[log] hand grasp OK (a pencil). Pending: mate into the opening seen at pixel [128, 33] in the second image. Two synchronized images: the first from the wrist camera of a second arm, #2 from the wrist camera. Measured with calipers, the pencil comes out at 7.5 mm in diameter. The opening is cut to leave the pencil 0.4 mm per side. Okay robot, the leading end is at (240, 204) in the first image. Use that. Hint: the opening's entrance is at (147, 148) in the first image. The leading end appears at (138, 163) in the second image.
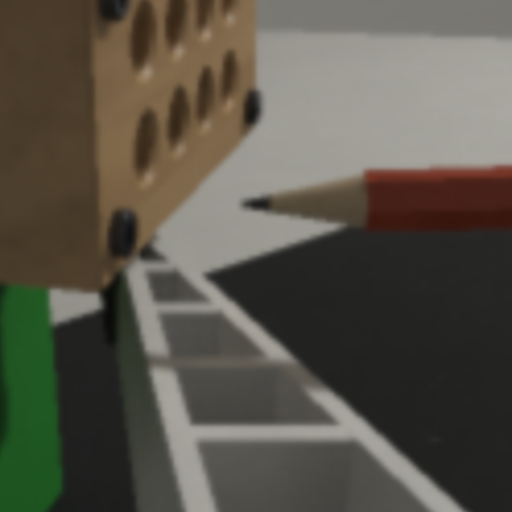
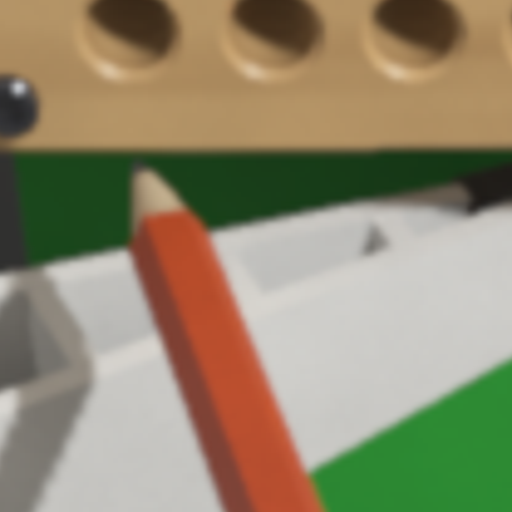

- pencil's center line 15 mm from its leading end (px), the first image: (368, 201)
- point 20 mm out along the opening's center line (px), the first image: (311, 156)
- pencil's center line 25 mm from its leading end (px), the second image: (193, 306)
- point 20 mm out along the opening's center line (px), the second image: (119, 147)
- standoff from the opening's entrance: 12 mm
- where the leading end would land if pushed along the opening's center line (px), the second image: (142, 98)
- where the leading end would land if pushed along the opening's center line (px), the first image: (150, 198)

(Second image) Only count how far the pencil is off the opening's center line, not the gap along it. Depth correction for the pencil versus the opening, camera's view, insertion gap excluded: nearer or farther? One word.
nearer

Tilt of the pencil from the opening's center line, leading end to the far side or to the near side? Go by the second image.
far side

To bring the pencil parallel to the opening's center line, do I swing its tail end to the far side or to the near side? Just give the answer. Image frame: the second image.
far side

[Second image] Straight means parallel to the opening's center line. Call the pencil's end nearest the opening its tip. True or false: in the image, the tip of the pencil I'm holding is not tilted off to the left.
False

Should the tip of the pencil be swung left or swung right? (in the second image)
It should be swung right.

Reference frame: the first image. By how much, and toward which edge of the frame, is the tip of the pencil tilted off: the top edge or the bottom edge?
5° toward the bottom edge

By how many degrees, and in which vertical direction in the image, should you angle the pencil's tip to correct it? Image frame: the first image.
5° up
